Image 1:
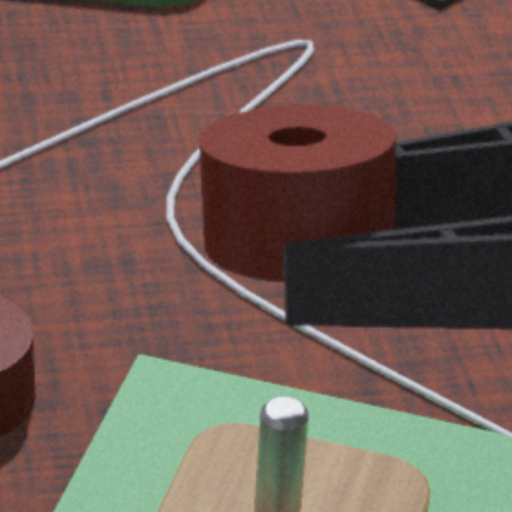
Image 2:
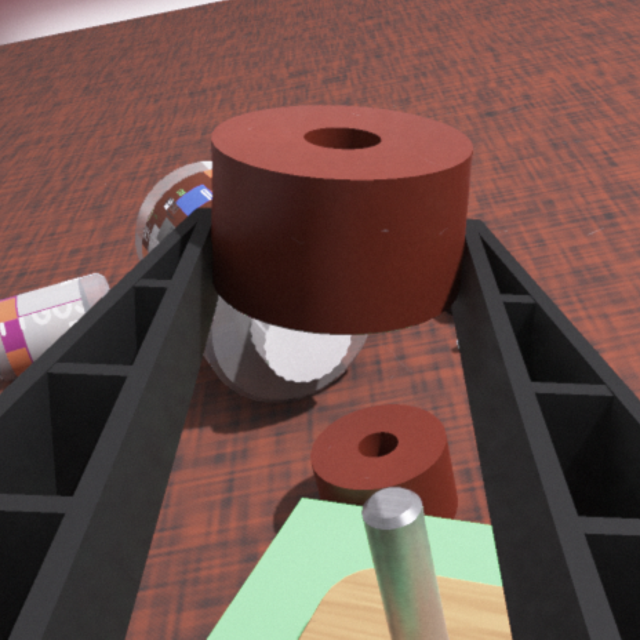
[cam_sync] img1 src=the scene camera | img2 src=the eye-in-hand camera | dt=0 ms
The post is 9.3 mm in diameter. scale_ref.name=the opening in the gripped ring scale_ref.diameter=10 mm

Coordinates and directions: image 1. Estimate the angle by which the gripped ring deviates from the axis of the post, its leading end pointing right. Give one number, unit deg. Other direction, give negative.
5
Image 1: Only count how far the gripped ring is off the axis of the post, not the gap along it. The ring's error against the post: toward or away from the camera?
Toward
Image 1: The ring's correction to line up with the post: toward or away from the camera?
Away
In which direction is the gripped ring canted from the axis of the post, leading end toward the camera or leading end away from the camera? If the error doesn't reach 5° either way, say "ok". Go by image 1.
Toward
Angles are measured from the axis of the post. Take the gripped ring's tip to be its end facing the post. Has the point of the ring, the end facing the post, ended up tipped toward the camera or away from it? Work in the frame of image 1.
Toward the camera
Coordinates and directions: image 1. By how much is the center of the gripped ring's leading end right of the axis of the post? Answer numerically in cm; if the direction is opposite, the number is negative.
0.04
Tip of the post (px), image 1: [285, 409]
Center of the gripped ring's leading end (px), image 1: [299, 244]
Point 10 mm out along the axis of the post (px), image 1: [288, 368]
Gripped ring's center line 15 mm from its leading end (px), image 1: [297, 163]
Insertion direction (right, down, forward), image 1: [-0.05, 0.76, 0.65]
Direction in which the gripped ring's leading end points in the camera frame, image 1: [0.03, 0.88, 0.47]
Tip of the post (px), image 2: [390, 502]
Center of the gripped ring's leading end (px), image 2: [336, 279]
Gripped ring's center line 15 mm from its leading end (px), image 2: [341, 173]
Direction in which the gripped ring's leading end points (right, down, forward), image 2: [-0.05, 0.93, 0.38]
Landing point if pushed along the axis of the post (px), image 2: [385, 504]
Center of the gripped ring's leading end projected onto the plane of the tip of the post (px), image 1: [286, 411]
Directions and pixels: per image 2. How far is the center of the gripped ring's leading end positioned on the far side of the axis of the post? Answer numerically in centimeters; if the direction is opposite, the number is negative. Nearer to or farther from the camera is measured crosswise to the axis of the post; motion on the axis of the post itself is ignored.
-0.01
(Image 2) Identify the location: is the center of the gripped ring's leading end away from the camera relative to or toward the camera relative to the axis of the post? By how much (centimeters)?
Toward, 0.01 cm
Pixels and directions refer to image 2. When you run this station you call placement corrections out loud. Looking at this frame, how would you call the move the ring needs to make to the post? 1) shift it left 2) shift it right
2
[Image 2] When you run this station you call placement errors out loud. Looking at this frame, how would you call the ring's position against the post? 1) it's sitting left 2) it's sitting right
1
